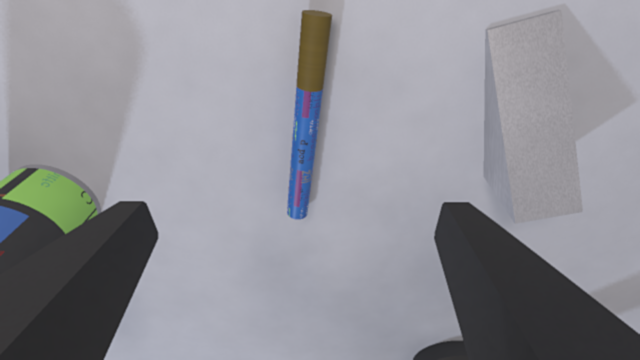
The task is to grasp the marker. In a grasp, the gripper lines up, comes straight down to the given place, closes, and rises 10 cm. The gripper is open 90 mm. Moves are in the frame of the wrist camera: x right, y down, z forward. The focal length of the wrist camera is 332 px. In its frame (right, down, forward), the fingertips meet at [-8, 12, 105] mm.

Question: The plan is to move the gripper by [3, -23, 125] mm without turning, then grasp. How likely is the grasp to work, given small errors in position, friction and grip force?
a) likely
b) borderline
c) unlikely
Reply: a

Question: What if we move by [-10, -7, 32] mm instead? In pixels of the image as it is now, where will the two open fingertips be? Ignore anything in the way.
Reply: [168, 191] and [386, 192]

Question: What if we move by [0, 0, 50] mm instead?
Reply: [206, 205] and [399, 206]
